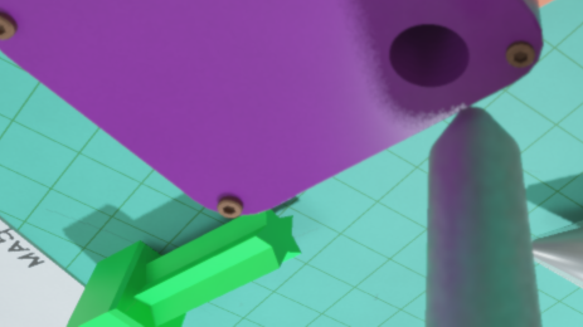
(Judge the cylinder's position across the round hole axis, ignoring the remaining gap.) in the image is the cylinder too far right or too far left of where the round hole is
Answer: too far right
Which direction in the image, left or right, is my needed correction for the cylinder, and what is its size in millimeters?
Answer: Left, 7 mm
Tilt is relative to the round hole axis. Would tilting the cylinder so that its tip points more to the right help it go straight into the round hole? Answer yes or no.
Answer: yes
